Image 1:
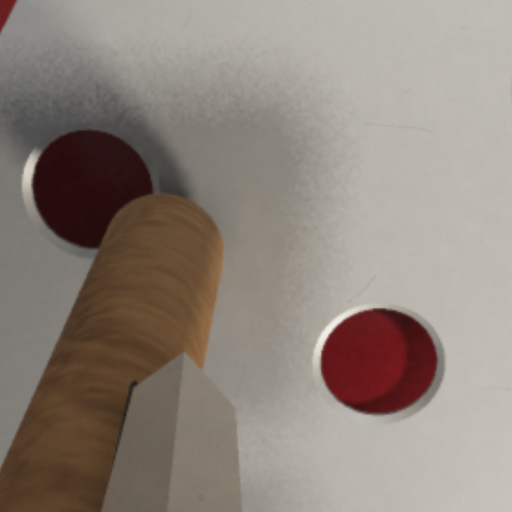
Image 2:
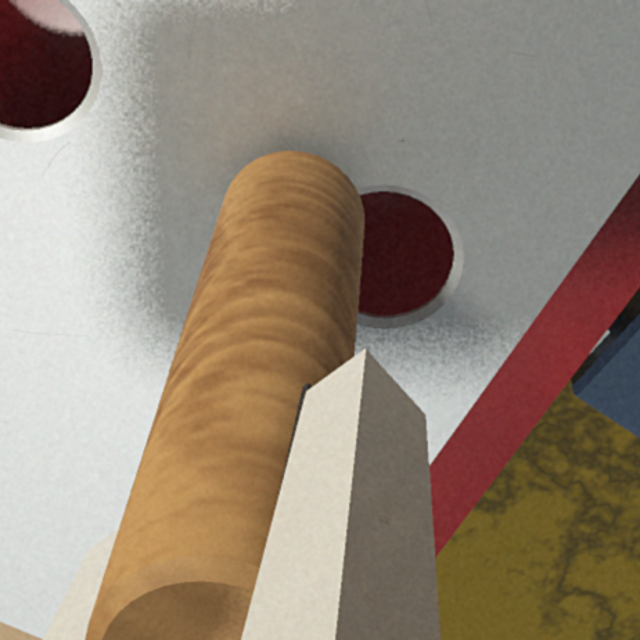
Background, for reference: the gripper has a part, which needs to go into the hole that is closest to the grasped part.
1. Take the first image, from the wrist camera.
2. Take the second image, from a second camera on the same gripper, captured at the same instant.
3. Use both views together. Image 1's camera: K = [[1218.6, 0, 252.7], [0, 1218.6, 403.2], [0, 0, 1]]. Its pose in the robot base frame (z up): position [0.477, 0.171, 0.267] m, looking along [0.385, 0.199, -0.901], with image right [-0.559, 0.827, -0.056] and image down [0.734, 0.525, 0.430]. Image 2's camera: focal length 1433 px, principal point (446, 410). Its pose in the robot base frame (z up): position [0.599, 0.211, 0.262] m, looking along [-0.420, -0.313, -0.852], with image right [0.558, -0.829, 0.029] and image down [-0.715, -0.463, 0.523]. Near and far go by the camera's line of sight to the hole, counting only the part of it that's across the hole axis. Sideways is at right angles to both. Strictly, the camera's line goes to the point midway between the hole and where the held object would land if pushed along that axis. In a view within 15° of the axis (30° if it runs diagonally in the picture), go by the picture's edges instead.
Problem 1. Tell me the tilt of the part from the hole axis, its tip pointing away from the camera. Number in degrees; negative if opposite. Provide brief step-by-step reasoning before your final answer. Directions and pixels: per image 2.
If it were straight, the part would be seen about 24° from end-on
It's seen about 22° from end-on
Its rear end leans 24 - 22 = 2° toward the camera, so its tip points away from the camera
So: +2
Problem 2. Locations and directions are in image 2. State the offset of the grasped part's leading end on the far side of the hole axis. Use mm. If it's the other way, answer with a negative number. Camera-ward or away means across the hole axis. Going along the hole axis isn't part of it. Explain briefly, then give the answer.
Image 2: tip at (294, 215), hole at (384, 259)
Image 1: tip at (165, 248), hole at (91, 192)
Let g be the gap along the axis, d the offset away from image 2's camera, and s the offset to the right in image 2
s ≈ -11.4 mm
In image 2 it looks -4.9 mm out along the axis: 0.43 g + 0.9 d + 0.07 s = -4.9
In image 1 it looks 0.8 mm out along the axis: 0.32 g - 0.84 d + 0.44 s = 0.8
Solving: g = 2.8 mm, d = -5.9 mm
So: -5.9
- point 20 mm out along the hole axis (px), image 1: (63, 235)
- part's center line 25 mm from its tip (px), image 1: (142, 321)
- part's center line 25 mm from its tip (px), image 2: (277, 302)
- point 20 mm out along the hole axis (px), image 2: (382, 336)
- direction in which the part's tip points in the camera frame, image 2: [-0.02, -0.48, 0.88]
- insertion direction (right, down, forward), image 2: [-0.03, -0.52, 0.85]
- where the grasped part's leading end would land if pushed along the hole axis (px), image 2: (295, 206)
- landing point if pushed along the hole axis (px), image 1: (167, 242)
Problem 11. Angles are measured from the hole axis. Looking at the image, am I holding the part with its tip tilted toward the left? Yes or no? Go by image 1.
Yes
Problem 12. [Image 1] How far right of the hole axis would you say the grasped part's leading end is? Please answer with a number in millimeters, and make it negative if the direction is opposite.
+12.7
